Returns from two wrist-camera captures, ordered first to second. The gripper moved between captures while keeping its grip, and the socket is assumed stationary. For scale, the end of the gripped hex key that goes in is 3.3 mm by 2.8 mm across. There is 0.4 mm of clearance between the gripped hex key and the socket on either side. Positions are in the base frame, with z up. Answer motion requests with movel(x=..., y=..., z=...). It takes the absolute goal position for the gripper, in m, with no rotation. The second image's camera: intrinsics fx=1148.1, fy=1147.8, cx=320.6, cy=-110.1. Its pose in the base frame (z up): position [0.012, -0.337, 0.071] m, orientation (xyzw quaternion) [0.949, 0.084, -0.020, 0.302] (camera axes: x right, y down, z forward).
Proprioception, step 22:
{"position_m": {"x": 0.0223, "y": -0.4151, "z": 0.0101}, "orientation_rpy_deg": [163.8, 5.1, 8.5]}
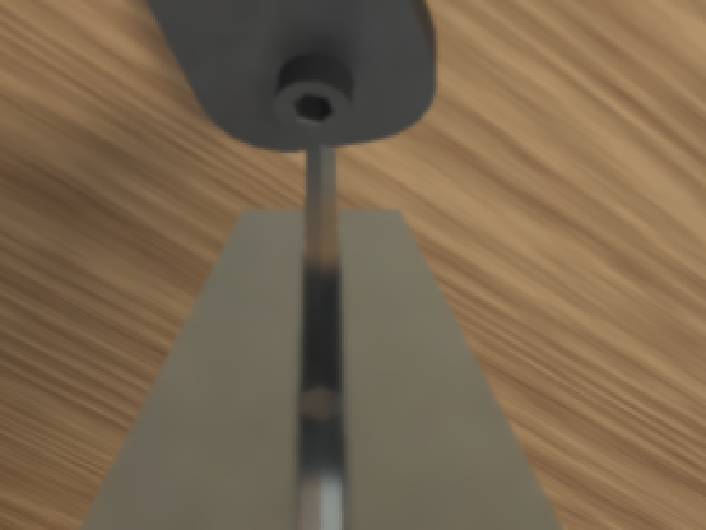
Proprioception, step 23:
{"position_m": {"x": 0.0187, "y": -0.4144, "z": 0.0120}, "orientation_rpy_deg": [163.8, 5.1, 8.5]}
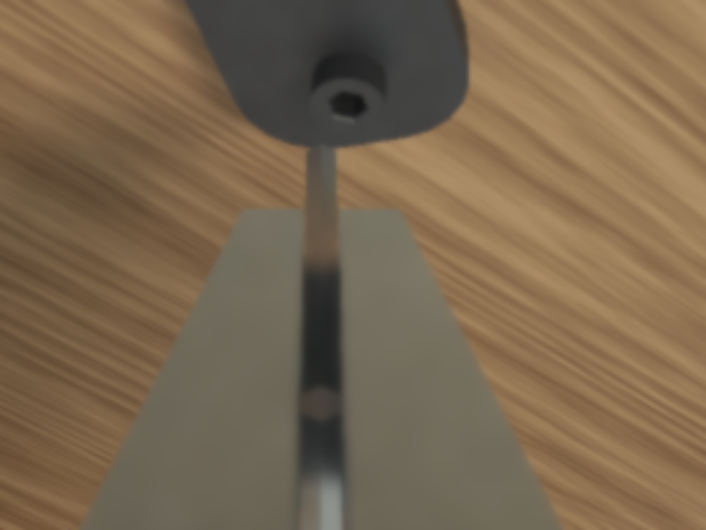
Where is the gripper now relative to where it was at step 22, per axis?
{"x": -0.0036, "y": 0.0007, "z": 0.0019}
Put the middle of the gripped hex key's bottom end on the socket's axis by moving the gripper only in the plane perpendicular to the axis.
movel(x=0.0209, y=-0.4156, z=0.0120)
